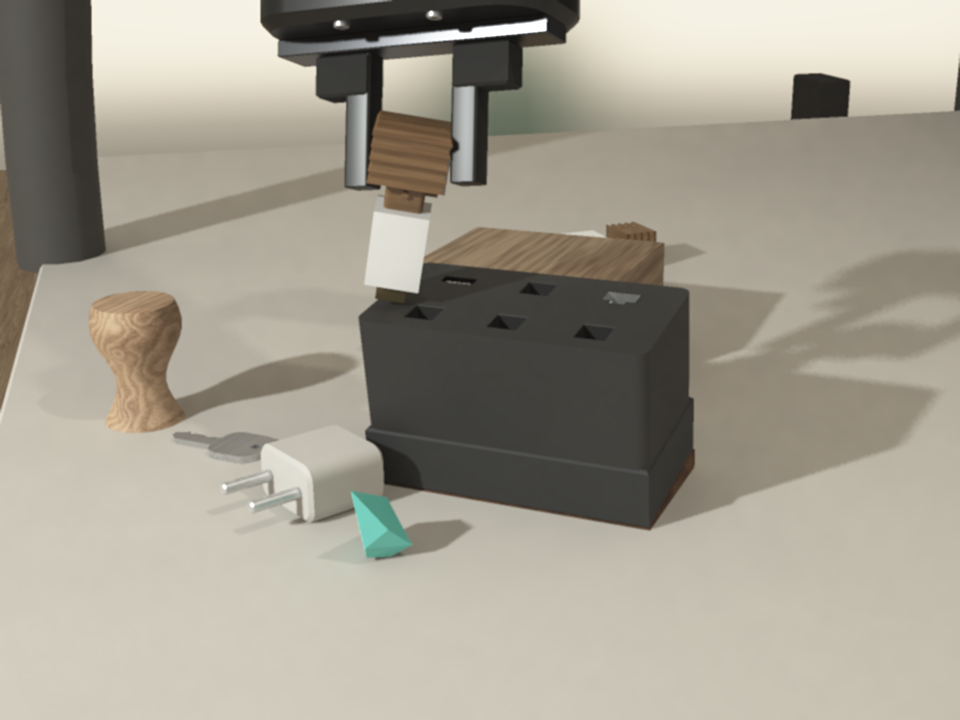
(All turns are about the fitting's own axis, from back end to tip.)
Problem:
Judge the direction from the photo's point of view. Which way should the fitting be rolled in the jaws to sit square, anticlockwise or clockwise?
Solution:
Clockwise

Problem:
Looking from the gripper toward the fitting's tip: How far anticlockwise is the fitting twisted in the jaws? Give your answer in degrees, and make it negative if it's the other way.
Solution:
22
